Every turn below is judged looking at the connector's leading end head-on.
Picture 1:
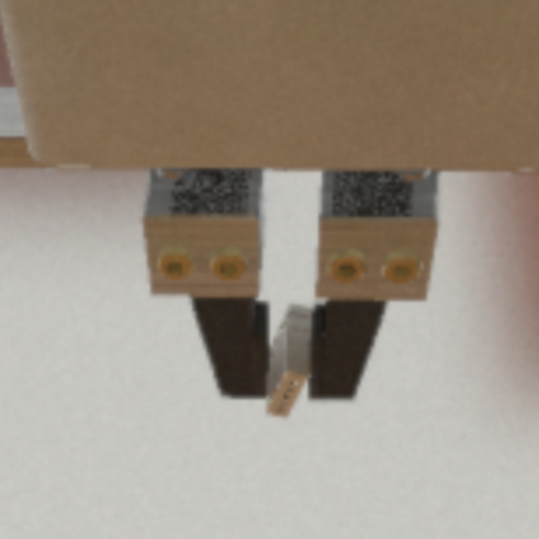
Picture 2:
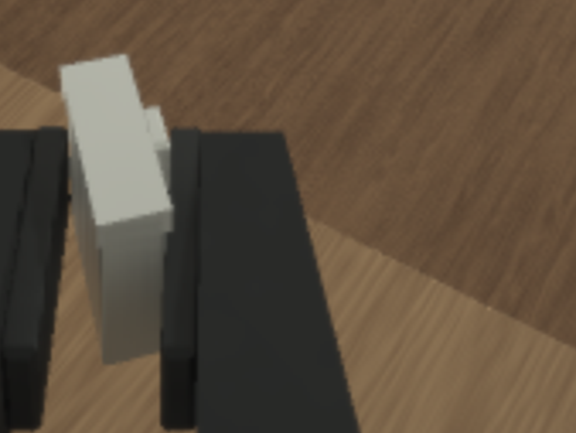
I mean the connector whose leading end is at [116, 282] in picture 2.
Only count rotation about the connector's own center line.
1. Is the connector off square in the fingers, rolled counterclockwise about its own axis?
no
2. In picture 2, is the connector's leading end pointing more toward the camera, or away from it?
away
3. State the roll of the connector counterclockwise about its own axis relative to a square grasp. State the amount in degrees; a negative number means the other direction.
-16
